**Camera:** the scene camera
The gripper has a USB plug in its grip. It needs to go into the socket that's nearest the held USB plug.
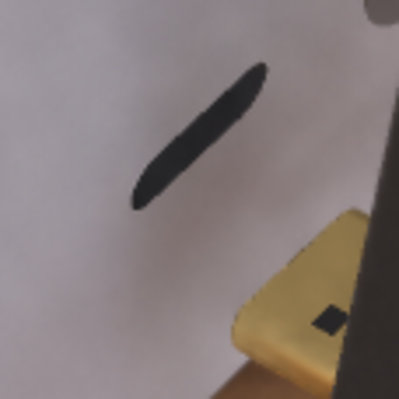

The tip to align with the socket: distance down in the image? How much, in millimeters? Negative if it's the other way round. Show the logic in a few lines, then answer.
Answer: Tip at (292, 275), socket at (199, 136)
Gap along the axis ≈ 5.4 mm
Pushed straight in, it lands at (183, 203)
Its miss has a component of 65.0 px down in the image
Scale that way ≈ 25.33 px/mm
Offset = 65.0 / 25.33 = 2.6 mm
Answer: -2.6

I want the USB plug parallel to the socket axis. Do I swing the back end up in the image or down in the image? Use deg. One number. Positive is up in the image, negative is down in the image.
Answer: -3

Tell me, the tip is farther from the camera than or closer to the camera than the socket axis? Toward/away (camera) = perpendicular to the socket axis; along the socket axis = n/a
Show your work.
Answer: Tip at (292, 275), socket at (199, 136)
Gap along the axis ≈ 5.4 mm
Pushed straight in, it lands at (183, 203)
Its miss has a component of 23.3 px farther from the camera
Scale that way ≈ 8.34 px/mm
Offset = 23.3 / 8.34 = 2.8 mm
Answer: farther

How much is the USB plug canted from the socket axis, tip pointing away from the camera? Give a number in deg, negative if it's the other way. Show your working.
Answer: If it were straight, the USB plug would be seen about 72° from end-on
It's seen about 66° from end-on
Its back end leans 72 - 66 = 6° closer to the camera, so its tip points farther from the camera
Answer: 6

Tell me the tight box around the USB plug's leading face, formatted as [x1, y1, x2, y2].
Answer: [227, 204, 355, 346]

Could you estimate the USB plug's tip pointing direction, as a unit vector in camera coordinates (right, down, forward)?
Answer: [-0.74, -0.43, 0.51]

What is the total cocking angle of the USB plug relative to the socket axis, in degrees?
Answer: 7°
